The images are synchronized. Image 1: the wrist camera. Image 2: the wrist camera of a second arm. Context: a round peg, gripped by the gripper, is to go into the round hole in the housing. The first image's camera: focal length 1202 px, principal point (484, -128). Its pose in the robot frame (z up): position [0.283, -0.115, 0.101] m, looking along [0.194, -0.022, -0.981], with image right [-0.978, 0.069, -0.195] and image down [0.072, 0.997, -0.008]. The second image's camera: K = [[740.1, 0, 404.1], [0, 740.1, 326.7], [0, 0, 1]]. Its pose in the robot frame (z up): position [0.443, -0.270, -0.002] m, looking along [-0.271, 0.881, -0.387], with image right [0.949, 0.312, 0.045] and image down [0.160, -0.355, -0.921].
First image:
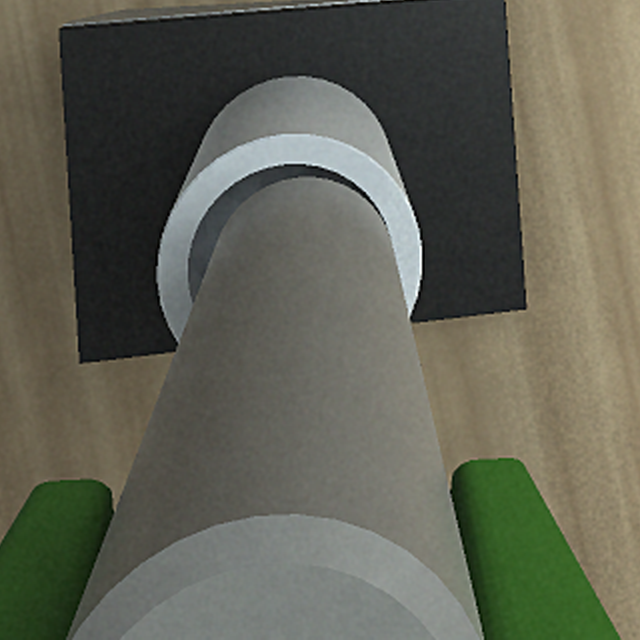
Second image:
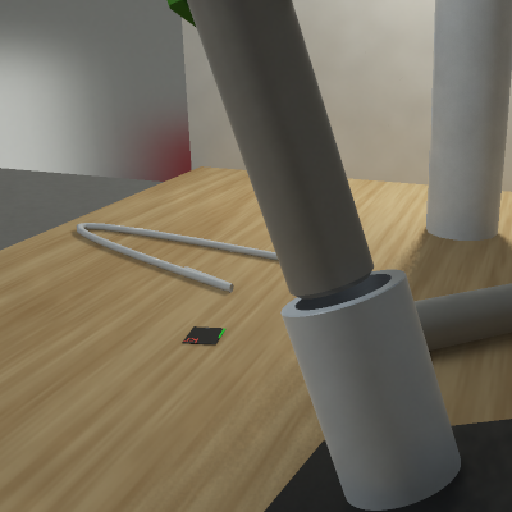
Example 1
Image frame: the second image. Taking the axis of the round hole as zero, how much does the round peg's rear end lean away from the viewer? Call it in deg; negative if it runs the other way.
-2.3
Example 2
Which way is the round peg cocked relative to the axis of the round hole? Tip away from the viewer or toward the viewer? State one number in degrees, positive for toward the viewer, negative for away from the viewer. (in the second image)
-2.3
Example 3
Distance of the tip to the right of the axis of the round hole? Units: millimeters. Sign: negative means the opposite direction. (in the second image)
-2.2
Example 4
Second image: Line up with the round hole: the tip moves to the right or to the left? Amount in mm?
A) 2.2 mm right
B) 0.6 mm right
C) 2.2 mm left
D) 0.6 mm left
A
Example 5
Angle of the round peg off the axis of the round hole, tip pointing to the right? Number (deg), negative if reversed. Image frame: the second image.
0.2
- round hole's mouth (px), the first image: (291, 266)
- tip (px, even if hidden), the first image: (304, 266)
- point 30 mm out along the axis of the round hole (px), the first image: (289, 329)
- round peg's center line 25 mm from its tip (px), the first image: (301, 311)
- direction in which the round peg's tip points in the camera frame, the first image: [-0.13, 0.07, 0.99]
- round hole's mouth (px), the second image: (343, 291)
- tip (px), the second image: (333, 284)
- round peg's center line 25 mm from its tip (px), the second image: (309, 211)
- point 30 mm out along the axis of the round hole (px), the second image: (314, 203)
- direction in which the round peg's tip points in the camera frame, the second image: [0.28, 0.91, 0.31]
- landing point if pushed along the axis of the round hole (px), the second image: (336, 293)
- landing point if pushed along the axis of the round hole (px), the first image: (304, 260)
